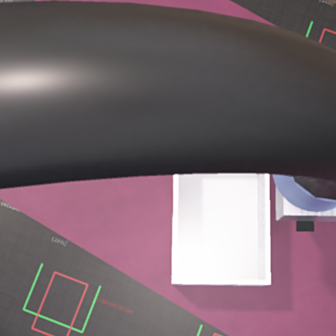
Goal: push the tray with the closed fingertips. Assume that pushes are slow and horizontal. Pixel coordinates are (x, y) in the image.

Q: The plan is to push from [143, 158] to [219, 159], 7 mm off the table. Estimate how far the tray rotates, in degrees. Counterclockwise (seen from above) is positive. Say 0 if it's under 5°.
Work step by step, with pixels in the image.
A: In the image, it goes mostly right.
The center of mass is at [218, 217].
The push's line passes above the center of mass.
Pushing right, above the center of mass, turns it clockwise.
Answer: -32
